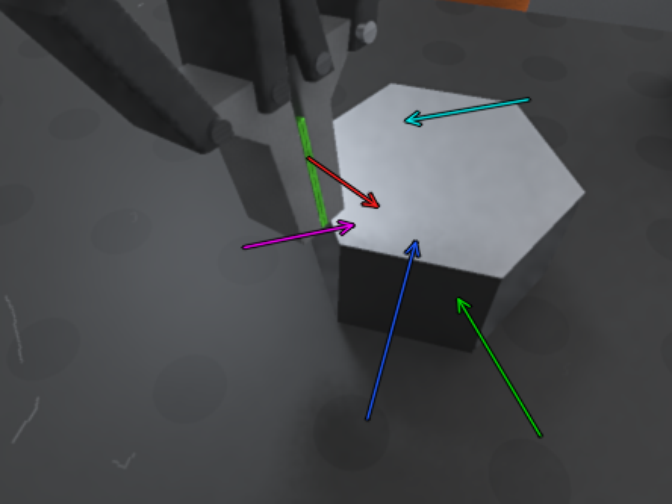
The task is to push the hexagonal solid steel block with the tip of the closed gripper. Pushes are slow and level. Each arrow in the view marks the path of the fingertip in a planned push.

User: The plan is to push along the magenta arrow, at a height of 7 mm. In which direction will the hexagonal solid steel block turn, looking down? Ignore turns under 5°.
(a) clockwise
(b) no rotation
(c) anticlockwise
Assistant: a

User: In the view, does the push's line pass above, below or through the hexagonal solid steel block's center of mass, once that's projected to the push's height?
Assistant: Above it

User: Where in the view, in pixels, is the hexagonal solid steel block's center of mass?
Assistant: (429, 209)

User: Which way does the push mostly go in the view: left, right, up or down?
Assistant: right
